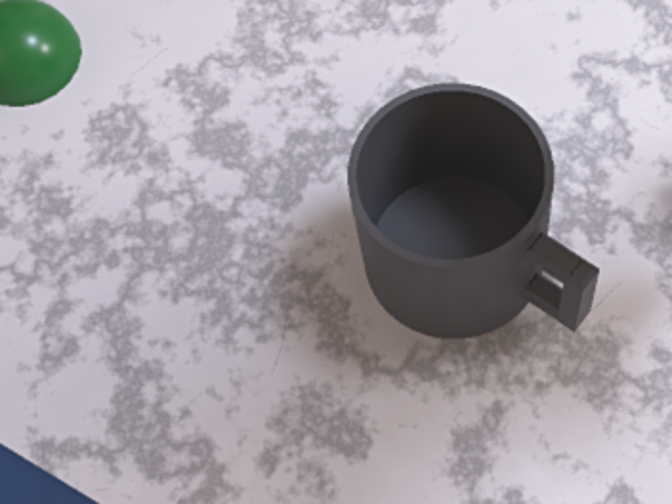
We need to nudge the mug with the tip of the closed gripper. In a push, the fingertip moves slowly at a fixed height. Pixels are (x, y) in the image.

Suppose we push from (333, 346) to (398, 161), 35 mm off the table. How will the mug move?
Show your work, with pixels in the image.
In the image, it goes mostly up.
The center of mass is at (463, 230).
The push's line passes left of the center of mass.
Pushing up, left of the center of mass, turns it clockwise.
Answer: It slides, and turns clockwise by about 50° (seen from above).
